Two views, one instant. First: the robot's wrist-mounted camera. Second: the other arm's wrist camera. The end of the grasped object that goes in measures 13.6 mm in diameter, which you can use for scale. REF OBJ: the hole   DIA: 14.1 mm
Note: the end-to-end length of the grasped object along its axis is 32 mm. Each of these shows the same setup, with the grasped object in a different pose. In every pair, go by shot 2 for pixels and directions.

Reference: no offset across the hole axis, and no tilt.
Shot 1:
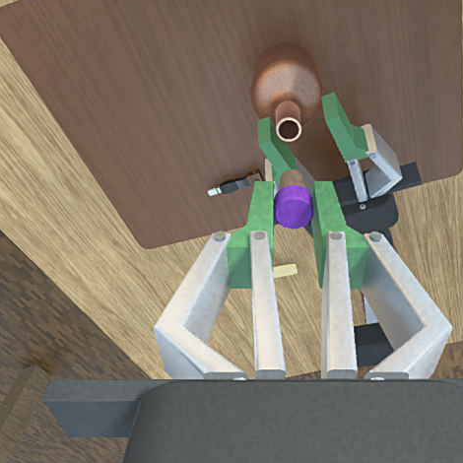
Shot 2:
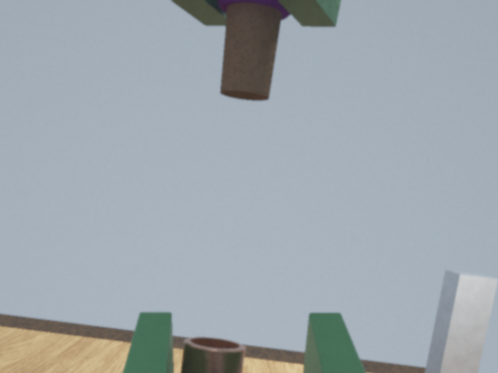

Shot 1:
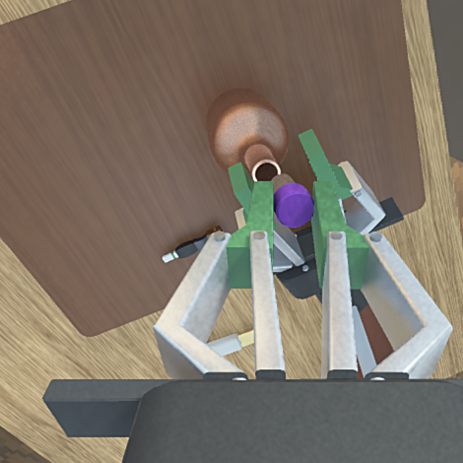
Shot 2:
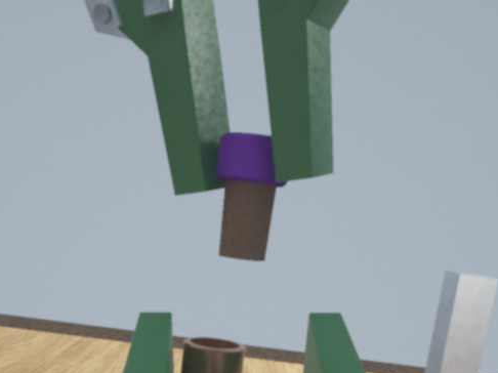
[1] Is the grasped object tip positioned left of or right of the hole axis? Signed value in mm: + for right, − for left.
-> 4
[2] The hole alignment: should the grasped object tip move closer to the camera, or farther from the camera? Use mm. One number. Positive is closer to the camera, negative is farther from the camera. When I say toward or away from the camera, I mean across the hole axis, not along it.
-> 1
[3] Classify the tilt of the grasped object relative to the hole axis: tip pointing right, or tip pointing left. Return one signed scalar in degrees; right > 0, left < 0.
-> 0
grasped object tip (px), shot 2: (241, 258)
